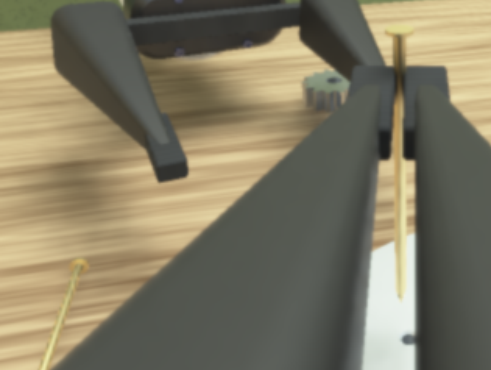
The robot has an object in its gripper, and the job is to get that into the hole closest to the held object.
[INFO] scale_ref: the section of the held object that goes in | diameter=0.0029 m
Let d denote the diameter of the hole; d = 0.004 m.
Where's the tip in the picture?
[400, 302]

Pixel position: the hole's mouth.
[409, 337]

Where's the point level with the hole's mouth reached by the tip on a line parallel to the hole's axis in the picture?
[401, 335]

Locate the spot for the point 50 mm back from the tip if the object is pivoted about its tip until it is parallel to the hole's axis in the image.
[399, 120]

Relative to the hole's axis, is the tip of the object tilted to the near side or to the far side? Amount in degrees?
0 degrees
